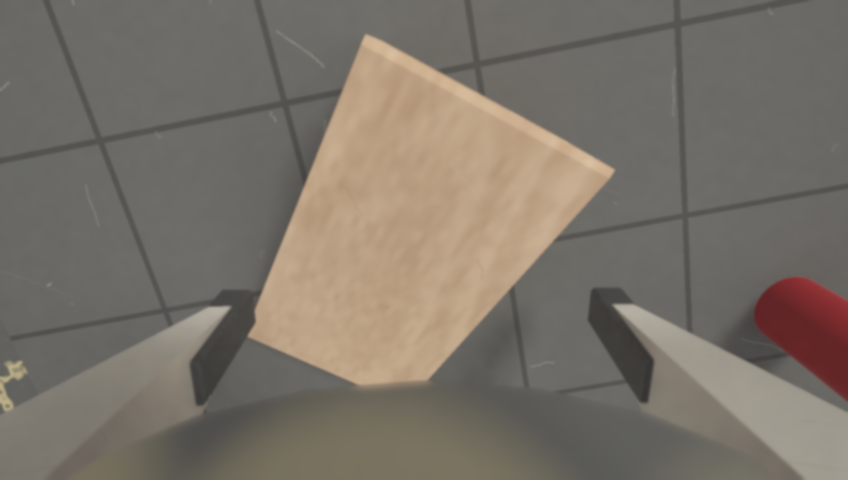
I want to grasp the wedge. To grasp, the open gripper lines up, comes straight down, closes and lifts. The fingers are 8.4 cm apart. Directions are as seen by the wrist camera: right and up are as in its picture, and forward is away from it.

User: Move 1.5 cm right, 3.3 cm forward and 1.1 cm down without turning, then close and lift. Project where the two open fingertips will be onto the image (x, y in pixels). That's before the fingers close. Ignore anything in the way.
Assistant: (335, 328) and (604, 327)

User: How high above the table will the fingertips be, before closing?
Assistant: 0.6 cm

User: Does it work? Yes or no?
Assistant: No

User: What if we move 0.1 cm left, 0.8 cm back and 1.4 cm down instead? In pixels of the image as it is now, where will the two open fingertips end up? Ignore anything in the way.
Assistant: (240, 371) and (595, 369)

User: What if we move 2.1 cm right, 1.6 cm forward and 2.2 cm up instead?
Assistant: (346, 220) and (644, 218)
